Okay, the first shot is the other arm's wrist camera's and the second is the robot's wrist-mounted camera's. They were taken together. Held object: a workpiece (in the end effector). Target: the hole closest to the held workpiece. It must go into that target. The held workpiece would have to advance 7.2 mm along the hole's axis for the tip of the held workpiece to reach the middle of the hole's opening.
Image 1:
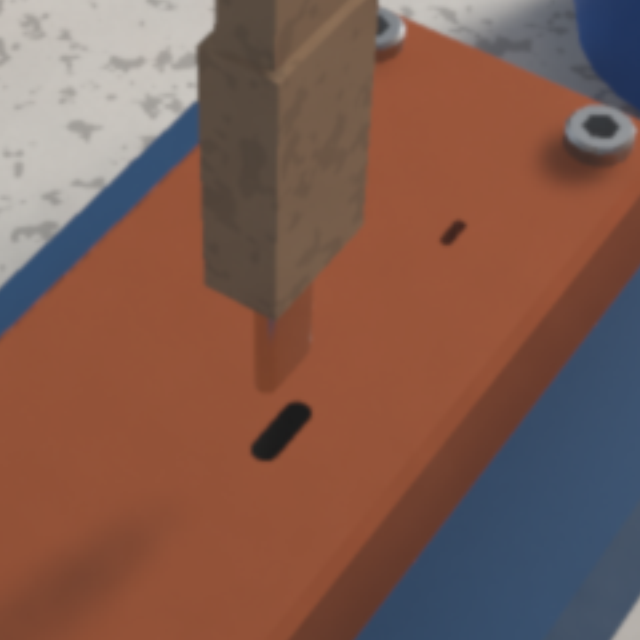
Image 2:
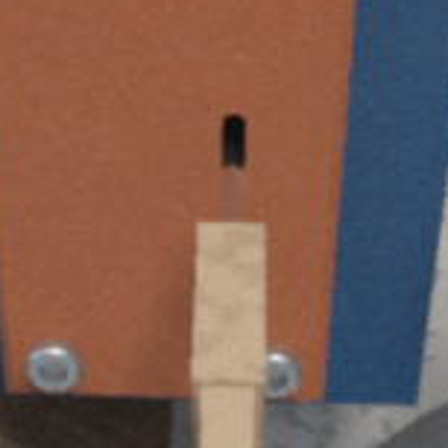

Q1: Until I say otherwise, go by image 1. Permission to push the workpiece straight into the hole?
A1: Yes. It's lined up and straight, so slide it straight in.
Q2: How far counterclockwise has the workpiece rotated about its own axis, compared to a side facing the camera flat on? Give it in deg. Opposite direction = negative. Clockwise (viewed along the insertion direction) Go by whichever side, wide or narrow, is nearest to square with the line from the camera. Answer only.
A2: -33.1
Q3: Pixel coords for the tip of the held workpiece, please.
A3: [282, 367]
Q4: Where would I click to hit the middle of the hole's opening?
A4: [281, 431]
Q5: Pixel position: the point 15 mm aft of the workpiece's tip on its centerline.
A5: [285, 212]
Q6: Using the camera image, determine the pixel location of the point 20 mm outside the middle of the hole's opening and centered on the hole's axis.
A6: [285, 238]
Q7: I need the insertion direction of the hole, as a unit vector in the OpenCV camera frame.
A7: [-0.02, 0.57, 0.82]
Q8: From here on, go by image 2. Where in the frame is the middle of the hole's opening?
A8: [233, 143]
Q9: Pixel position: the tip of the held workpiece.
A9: [232, 192]
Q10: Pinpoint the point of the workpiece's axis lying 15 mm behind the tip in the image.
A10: [229, 301]
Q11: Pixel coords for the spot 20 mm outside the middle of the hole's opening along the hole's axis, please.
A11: [230, 284]
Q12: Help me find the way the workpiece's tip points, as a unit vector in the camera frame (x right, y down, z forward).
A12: [-0.01, -0.78, 0.62]
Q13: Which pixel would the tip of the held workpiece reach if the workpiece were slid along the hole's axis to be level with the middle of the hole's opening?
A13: [233, 143]
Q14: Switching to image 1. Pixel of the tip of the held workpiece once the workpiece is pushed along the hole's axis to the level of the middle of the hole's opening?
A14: [281, 431]
